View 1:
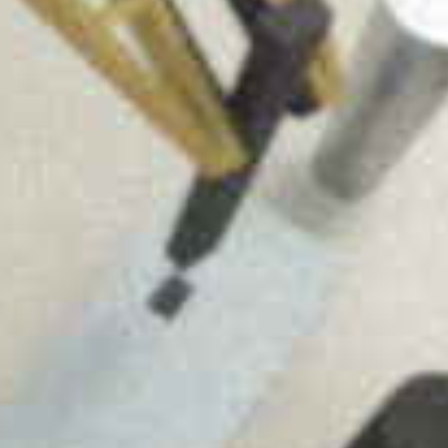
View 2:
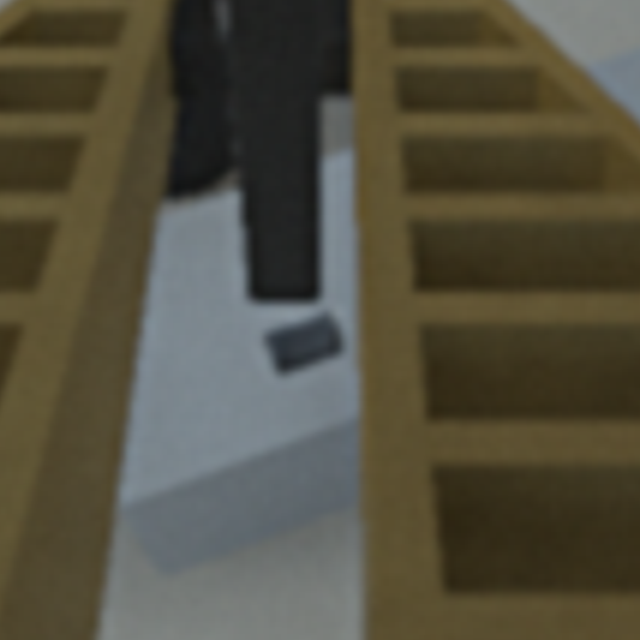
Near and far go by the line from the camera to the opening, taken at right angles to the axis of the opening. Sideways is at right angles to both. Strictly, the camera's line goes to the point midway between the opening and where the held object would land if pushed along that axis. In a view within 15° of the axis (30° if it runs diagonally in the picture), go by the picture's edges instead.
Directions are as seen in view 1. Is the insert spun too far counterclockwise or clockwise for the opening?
Clockwise

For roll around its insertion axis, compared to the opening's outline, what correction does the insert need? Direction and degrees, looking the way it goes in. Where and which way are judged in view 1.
Counterclockwise 19°

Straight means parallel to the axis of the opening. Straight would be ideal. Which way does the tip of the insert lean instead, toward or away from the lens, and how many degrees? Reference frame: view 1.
Away from the lens, 7°
